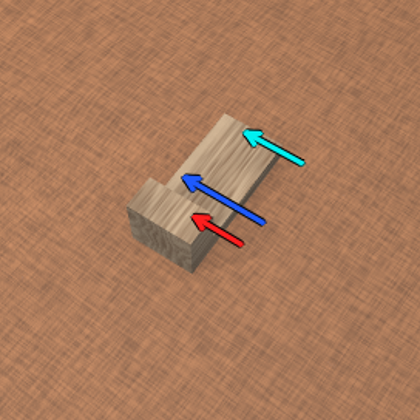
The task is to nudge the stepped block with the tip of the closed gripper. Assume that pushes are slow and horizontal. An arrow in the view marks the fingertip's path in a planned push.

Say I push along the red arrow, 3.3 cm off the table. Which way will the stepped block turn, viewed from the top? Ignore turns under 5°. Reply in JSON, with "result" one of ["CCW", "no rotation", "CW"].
{"result": "CW"}
